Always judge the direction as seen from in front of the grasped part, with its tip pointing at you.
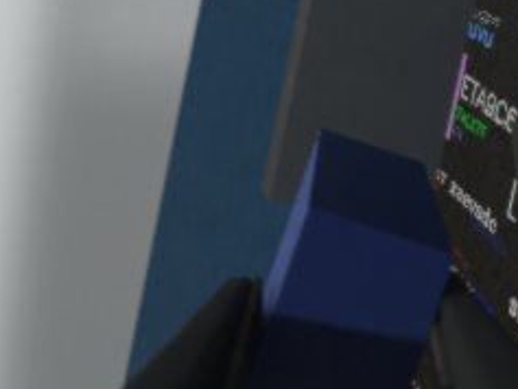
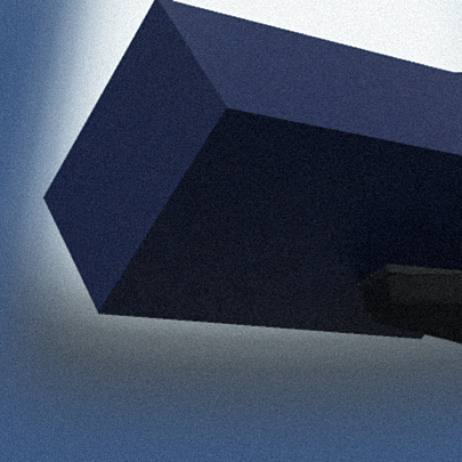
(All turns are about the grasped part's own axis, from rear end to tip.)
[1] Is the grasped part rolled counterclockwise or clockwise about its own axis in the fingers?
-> Counterclockwise
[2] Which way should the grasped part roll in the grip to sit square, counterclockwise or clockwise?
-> Clockwise
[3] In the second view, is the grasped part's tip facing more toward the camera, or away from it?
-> Toward
